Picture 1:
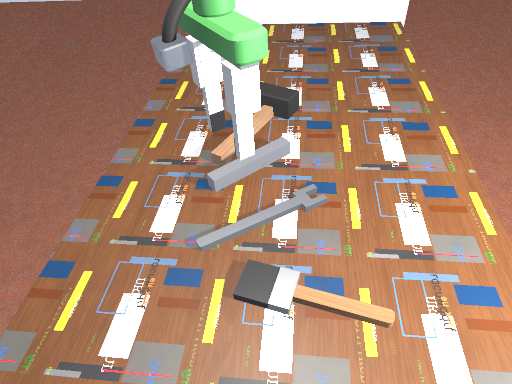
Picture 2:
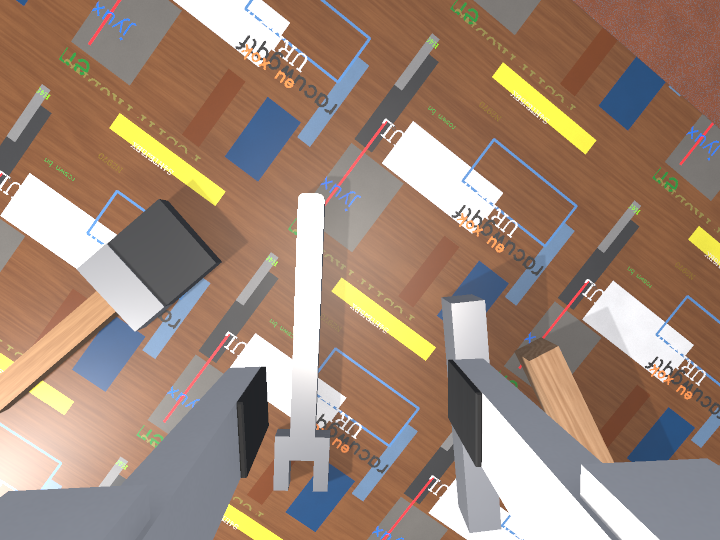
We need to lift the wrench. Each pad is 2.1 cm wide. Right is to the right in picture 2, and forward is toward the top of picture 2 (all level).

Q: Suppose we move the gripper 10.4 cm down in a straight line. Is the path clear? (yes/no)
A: yes
